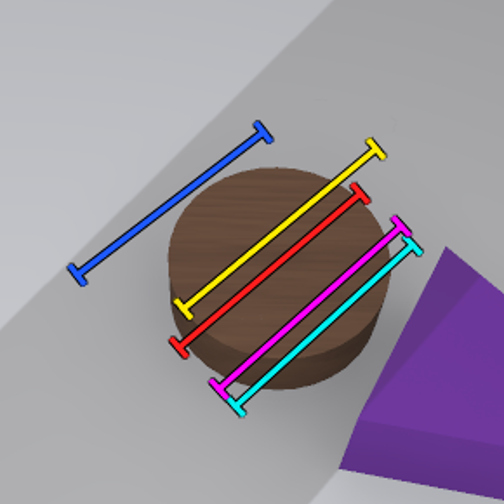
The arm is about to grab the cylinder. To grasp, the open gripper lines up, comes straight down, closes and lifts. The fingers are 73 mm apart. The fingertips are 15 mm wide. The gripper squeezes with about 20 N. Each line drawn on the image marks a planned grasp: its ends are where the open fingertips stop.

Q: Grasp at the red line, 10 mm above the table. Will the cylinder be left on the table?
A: No.
